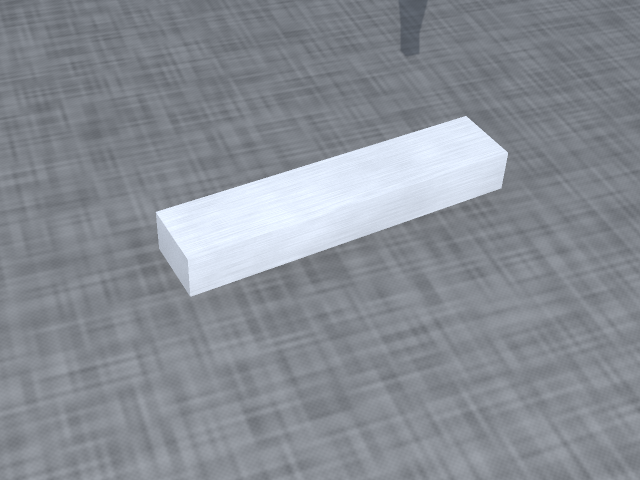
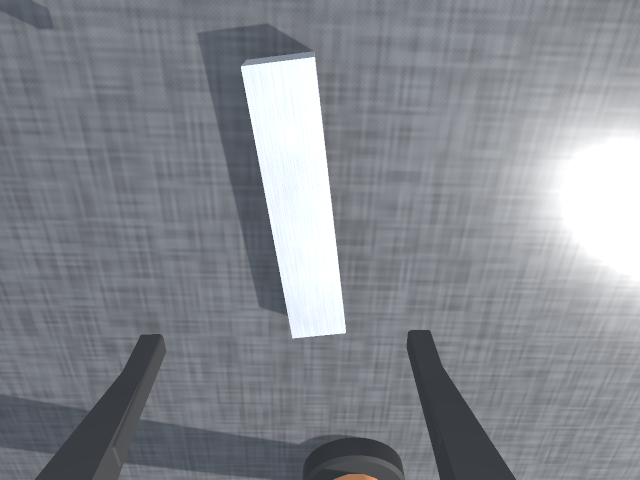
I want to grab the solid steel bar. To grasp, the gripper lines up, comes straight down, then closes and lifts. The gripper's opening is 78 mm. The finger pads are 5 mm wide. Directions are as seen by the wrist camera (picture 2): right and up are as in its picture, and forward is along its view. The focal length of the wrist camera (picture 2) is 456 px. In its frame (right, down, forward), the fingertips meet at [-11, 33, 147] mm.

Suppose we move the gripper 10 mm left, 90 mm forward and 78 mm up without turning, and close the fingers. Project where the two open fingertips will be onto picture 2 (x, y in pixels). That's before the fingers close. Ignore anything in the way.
[204, 154] and [354, 152]

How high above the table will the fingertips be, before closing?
28 mm

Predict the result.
The fingers miss it, and close on air.
